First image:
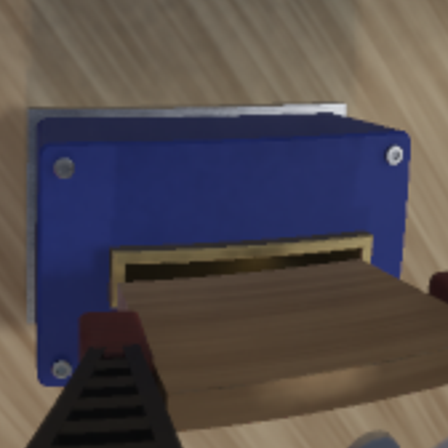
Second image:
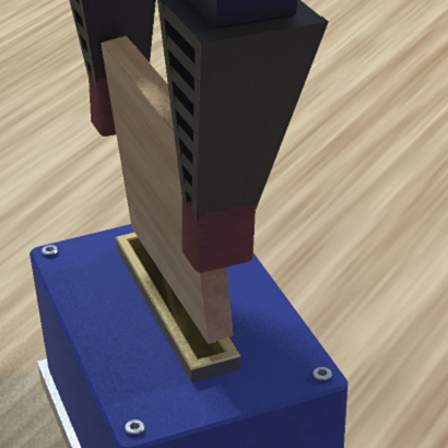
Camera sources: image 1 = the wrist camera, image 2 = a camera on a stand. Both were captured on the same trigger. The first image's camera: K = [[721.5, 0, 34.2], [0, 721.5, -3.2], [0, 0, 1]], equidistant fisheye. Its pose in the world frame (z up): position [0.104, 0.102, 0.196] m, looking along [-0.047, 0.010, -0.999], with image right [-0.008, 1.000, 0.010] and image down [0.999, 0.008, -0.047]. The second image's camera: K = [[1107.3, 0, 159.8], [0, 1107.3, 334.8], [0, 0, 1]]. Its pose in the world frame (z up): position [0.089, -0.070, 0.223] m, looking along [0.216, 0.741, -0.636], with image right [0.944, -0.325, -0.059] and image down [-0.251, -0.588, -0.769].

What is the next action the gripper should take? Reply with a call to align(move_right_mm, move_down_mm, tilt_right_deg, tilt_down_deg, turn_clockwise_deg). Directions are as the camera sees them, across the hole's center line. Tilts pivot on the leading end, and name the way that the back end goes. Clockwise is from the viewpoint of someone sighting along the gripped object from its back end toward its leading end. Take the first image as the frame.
align(2.6, -0.9, 0, 4, 2)
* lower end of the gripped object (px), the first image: x=244, y=287
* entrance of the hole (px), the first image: x=248, y=273
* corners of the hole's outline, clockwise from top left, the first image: x=125, y=265, x=361, y=248, x=359, y=277, x=124, y=295
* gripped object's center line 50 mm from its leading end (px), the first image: x=338, y=374
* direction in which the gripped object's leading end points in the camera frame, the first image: [-0.01, 0.11, 0.99]
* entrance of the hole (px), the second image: x=173, y=291
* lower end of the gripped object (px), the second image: x=179, y=278
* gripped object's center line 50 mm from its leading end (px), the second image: x=155, y=106
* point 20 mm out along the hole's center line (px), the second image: x=169, y=227
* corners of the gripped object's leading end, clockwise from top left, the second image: x=131, y=228, x=153, y=221, x=233, y=335, x=208, y=344
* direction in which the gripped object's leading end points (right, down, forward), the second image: [0.12, 0.75, 0.65]
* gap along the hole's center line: 5.7 mm
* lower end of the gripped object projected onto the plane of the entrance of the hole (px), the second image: x=180, y=296
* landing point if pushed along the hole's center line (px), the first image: x=237, y=278
